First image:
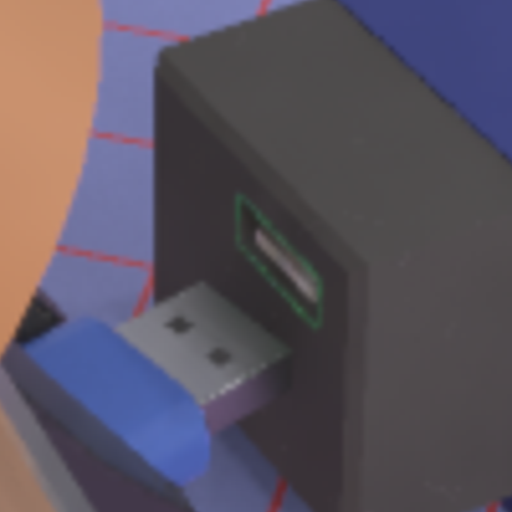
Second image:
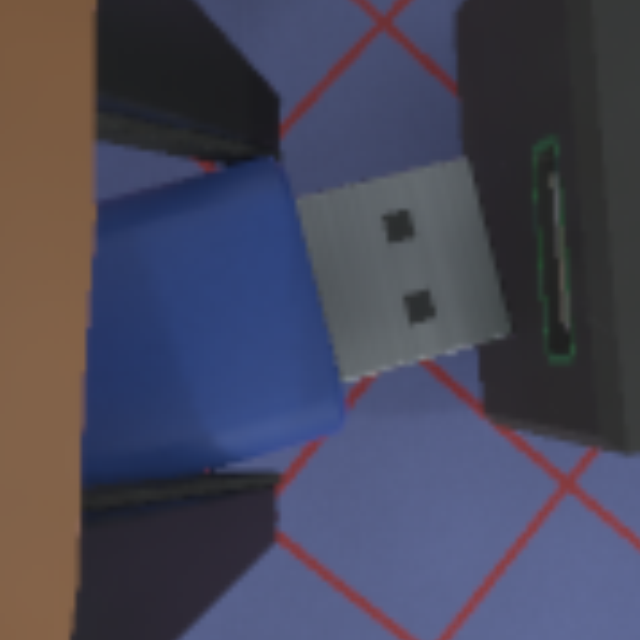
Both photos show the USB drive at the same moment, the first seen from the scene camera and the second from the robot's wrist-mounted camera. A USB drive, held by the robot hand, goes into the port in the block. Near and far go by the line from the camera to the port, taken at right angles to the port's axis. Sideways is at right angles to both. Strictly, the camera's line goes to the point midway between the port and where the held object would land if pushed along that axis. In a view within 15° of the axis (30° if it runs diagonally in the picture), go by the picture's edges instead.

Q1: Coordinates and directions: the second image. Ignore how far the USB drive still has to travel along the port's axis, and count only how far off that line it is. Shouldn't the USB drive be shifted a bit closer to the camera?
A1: Yes

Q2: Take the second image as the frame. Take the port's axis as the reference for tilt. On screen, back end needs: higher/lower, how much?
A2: Higher, 10°

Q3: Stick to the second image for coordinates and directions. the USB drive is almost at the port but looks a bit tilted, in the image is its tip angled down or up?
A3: its tip is angled up.
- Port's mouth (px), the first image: (277,260)
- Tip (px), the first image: (247,333)
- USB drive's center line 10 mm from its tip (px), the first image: (161,381)
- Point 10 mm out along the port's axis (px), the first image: (178,297)
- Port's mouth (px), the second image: (551,251)
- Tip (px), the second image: (485,247)
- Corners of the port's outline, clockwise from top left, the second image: (533,155), (555,143), (571,354), (549,354)
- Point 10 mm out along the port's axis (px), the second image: (389,263)
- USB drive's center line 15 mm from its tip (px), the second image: (266,305)
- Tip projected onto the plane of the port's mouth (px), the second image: (518,245)
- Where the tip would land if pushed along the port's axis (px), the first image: (269,325)

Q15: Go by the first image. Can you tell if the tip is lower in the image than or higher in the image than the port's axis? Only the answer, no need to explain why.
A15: Lower

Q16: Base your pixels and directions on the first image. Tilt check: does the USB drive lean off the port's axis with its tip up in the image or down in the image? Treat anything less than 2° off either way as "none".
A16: Up

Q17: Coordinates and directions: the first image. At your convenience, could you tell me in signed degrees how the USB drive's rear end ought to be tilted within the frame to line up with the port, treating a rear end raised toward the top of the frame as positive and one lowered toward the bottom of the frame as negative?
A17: +7°
